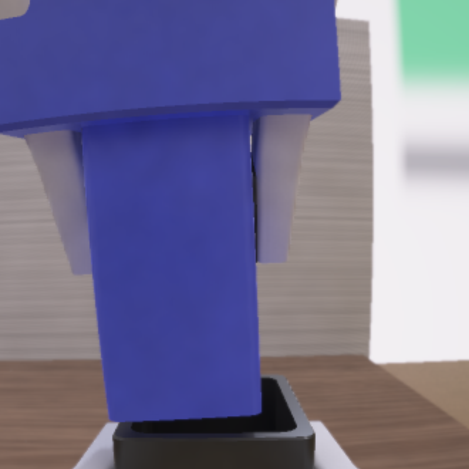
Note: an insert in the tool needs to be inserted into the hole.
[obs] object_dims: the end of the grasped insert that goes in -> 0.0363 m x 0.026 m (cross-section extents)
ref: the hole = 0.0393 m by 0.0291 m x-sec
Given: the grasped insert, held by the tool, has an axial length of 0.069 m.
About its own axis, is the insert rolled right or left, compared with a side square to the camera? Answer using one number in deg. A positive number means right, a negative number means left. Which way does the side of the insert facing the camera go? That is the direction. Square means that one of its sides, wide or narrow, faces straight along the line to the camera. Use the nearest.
-4

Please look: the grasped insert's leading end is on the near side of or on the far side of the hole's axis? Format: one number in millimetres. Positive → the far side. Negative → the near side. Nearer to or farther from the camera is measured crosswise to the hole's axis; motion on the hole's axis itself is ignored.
-2.2

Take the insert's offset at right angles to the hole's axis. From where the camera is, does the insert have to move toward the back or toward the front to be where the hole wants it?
back

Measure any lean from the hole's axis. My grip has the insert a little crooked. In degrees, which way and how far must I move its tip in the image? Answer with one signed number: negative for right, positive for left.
3°

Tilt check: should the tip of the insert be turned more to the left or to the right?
left
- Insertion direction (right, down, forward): [0.00, 0.99, 0.14]
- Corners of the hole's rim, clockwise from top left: (152, 377), (275, 376), (300, 431), (128, 433)

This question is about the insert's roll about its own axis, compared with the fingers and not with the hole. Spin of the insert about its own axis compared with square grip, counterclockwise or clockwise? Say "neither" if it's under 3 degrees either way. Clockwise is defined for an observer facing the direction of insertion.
neither
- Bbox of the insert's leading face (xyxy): [107, 350, 262, 422]

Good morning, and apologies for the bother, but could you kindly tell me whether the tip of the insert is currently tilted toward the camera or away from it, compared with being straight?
Away
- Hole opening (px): (213, 400)
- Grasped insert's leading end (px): (188, 381)
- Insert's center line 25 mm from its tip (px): (179, 253)
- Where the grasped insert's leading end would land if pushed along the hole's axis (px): (188, 404)
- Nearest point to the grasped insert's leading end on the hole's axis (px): (213, 378)

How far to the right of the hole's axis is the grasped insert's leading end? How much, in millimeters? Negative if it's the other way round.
-5.0

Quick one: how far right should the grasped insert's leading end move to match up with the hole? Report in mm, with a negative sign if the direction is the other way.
+5.0
